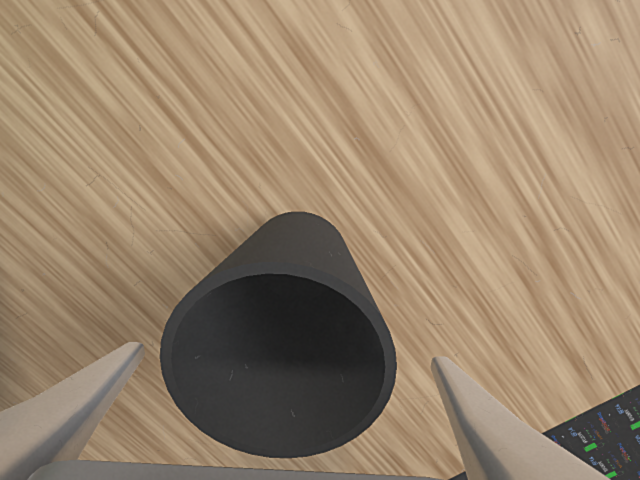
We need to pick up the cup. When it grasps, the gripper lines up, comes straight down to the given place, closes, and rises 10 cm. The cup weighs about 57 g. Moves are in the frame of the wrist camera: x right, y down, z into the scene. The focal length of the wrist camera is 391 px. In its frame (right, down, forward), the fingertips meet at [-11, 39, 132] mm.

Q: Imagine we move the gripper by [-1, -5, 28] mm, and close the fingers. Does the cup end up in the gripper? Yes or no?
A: Yes

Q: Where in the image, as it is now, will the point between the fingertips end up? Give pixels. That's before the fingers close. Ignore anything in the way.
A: [291, 323]

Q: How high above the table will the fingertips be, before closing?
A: 46 mm

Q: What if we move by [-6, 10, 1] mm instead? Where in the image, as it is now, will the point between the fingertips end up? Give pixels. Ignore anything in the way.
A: [269, 384]

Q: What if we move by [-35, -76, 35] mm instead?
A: [212, 154]

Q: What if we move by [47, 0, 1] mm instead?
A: [426, 356]

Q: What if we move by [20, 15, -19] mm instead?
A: [350, 428]

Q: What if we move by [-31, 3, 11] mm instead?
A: [204, 355]

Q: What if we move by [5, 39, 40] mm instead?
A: [307, 418]

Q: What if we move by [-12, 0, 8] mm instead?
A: [256, 349]
